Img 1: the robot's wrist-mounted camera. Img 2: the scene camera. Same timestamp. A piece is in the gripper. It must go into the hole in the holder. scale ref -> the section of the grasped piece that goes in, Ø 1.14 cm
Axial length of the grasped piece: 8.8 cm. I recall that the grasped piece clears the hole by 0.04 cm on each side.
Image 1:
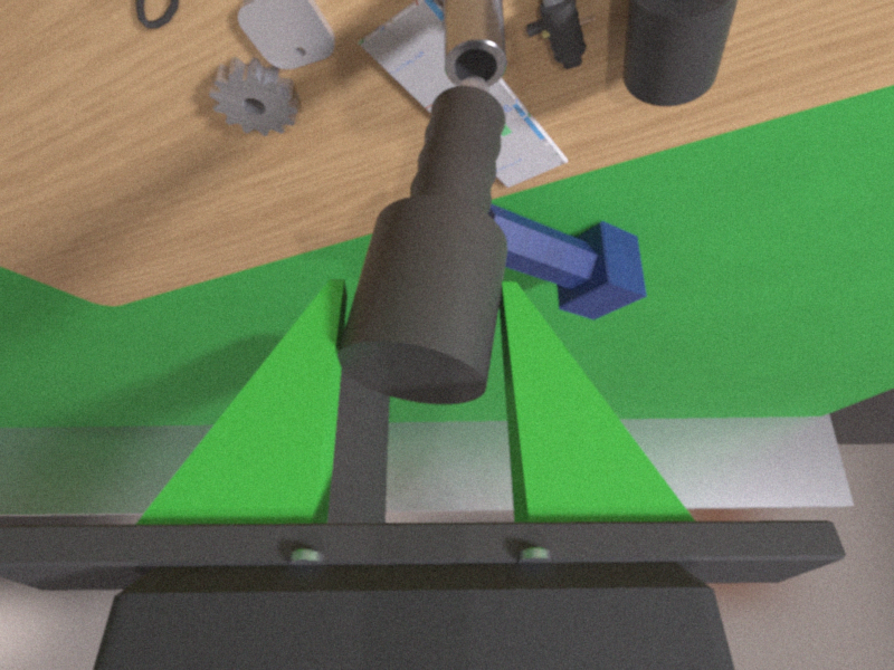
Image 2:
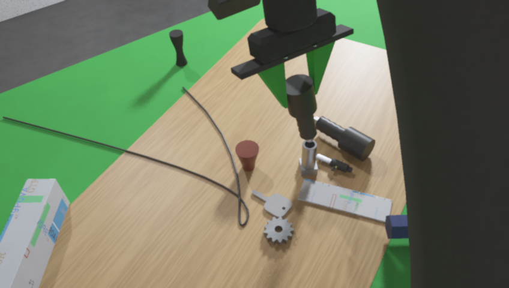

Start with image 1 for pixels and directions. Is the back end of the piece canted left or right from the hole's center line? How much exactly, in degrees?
left, 10°

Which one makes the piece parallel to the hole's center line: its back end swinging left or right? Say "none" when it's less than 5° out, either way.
right

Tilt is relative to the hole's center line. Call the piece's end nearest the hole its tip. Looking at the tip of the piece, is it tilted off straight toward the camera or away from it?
Away

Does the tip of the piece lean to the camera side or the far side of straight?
It leans to the far side, by 6°.
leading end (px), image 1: [474, 86]
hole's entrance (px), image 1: [475, 67]
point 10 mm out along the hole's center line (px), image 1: [476, 94]
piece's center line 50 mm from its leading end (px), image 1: [443, 230]
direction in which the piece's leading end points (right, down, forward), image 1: [0.17, -0.88, 0.44]
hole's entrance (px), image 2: [309, 144]
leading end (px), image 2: [309, 140]
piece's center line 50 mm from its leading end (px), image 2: [303, 110]
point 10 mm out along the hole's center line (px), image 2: [310, 138]
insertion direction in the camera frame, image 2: [0.04, 0.69, 0.72]
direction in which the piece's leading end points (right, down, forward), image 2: [0.24, 0.65, 0.73]
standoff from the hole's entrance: 7.0 mm
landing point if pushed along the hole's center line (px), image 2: [309, 144]
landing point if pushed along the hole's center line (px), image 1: [474, 67]

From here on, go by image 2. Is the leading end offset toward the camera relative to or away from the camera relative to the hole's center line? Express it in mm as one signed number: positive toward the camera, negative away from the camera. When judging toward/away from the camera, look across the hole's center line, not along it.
0.2
